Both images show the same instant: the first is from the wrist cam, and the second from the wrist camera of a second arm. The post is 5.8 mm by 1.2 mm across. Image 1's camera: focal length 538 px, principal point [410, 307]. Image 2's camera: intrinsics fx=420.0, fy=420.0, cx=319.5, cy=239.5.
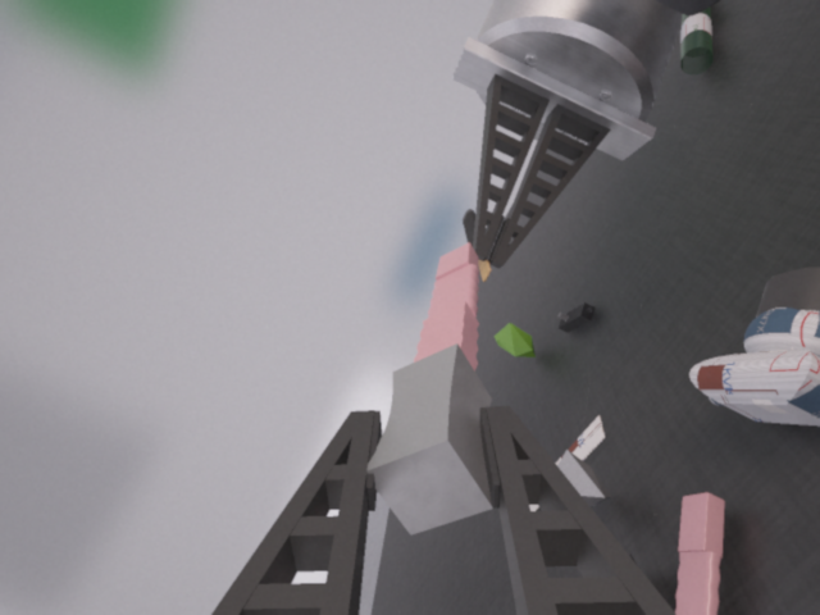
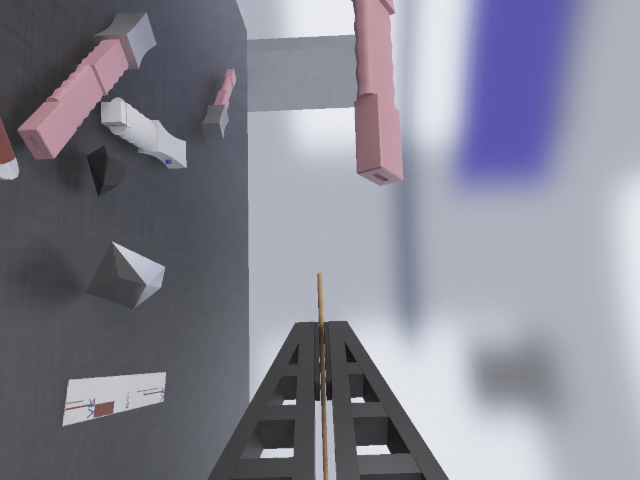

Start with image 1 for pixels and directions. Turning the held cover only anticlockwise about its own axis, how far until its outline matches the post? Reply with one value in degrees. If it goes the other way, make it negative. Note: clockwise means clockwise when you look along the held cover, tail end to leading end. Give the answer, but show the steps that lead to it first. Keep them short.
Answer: Across its leading end, its midline runs from [444, 265] to [474, 250]
Matched to the post, that would run from [452, 272] to [466, 243]
So it's rolled about 36° clockwise
=> 36

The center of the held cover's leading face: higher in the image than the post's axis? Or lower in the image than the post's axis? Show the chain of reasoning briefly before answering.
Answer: Leading end at [459, 258], post at [487, 275]
Gap along the axis ≈ 22.7 mm
Pushed straight on, it lands at [457, 244]
Its miss has a component of 30.3 px toward the top of the picture
Scale that way ≈ 2.55 px/mm
Offset = 30.3 / 2.55 = 11.9 mm
=> Higher

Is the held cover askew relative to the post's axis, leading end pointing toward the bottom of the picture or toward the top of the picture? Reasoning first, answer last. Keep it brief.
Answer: Leading end at [459, 258]
50 mm back along its center line: [450, 325]
If it were straight, that would be at [465, 301]
The difference has a component of 24.7 px toward the bottom of the picture
At about 3.71 px/mm, that's 24.7 / 3.71 = 6.7 mm
Its tail end leans asin(6.7 / 50) = 8° that way, so its leading end points toward the top of the picture
=> Up

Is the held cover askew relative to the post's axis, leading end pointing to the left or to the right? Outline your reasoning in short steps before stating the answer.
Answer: Leading end at [459, 258]
50 mm back along its center line: [450, 325]
If it were straight, that would be at [465, 301]
The difference has a component of 14.4 px to the left
At about 3.93 px/mm, that's 14.4 / 3.93 = 3.7 mm
Its tail end leans asin(3.7 / 50) = 4° that way, so its leading end points to the right
=> Right

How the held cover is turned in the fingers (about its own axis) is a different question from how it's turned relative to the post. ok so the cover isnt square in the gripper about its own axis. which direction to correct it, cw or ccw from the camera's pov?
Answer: cw

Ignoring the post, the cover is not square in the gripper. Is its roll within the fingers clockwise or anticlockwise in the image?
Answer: Anticlockwise

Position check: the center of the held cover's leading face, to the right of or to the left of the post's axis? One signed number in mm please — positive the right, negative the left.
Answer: -11.7

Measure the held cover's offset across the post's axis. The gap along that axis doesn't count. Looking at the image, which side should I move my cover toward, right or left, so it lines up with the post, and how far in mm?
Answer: Right, 11.7 mm

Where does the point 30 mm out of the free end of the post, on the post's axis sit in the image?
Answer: [494, 298]

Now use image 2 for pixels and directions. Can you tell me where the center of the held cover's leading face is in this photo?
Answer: [380, 177]

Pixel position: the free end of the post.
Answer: [319, 272]

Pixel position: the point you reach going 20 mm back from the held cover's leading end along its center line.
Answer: [376, 102]

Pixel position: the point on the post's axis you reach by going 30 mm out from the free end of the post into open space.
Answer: [315, 155]

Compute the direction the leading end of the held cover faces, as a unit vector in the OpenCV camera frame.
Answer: [0.02, 0.98, -0.20]

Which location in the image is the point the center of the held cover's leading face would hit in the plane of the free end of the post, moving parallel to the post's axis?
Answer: [384, 271]
